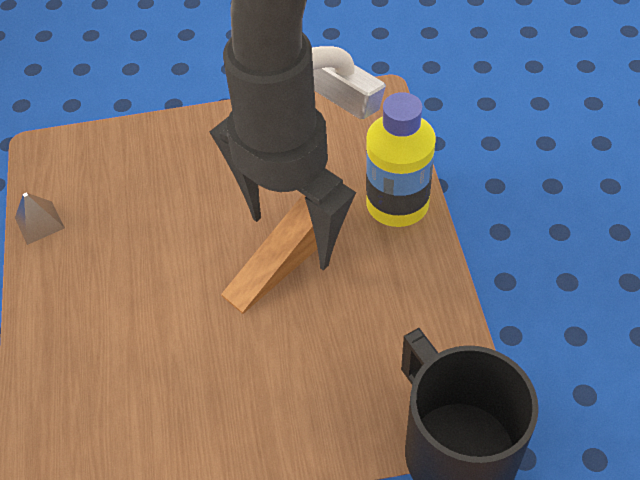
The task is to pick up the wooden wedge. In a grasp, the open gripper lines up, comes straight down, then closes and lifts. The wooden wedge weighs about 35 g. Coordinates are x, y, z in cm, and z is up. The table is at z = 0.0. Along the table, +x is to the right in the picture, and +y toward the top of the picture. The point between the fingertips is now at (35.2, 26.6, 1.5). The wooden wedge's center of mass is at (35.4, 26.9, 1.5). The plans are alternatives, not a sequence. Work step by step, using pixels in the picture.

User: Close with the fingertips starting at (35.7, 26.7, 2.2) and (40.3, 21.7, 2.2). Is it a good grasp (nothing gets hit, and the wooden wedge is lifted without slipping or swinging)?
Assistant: Open fingertips: (296, 237) and (358, 291)
Their height above the table: 2.2 cm
Way in: a finger hits the wooden wedge at (295, 226).
Answer: No.

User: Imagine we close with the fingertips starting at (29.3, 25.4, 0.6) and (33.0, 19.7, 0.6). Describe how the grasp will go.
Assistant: Open fingertips: (215, 263) and (259, 327)
Their height above the table: 0.6 cm
Way in: clear.
The fingers overlap it by 0.1 cm from their tips.
They meet a corner or a slope.
That's too steep for friction to hold.
Answer: It slips out as the fingers close.

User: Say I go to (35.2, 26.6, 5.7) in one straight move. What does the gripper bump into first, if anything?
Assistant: Path of the gripper's tip: (290, 243) to (286, 210)
Height above the table: 1.5 cm to 5.7 cm
Nothing is in the way.
Answer: Nothing

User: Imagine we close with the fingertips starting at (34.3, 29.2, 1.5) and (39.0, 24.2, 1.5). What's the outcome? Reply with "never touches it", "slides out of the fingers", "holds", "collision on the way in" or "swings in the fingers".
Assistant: Open fingertips: (280, 216) and (339, 267)
Their height above the table: 1.5 cm
Way in: the body of the gripper hits the bottle at (402, 110).
Answer: collision on the way in
